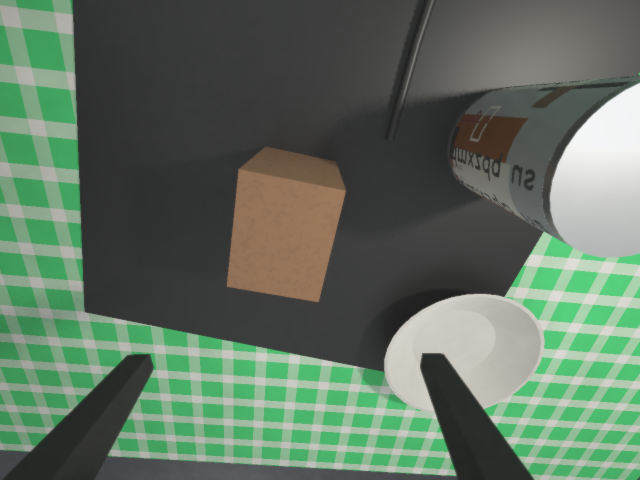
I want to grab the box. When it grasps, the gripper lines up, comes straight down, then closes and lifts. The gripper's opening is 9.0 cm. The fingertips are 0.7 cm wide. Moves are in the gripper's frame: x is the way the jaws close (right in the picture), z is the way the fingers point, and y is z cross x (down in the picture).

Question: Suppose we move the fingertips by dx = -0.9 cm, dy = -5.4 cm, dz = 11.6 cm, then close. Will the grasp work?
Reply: No

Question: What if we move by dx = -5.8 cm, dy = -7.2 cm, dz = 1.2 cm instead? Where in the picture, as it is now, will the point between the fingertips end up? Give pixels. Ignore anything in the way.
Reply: (70, 129)

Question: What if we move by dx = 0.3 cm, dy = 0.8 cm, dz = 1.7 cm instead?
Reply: (299, 343)

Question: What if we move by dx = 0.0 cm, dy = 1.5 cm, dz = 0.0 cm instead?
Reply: (288, 393)

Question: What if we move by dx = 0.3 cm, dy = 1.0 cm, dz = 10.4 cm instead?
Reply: (306, 251)

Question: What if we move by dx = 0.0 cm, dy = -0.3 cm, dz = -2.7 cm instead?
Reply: (275, 433)

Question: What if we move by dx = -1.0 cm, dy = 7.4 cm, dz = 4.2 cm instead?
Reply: (281, 403)

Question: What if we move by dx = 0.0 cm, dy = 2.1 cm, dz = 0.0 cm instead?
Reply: (288, 403)

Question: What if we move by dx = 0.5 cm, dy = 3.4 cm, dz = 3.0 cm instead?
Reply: (306, 366)
